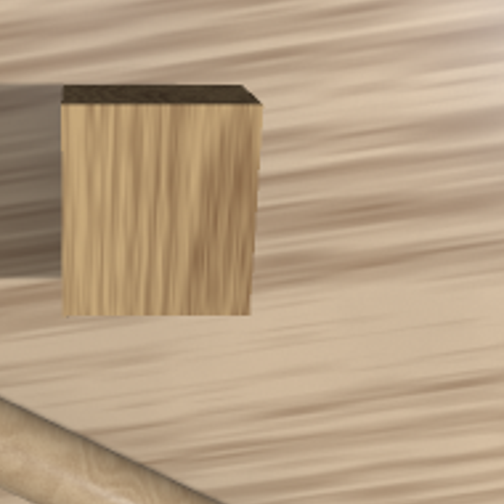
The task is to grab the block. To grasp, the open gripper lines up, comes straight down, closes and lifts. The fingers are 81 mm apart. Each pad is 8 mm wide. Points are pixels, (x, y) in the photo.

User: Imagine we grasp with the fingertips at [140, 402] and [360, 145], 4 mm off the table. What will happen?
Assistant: It slips out as the fingers close.
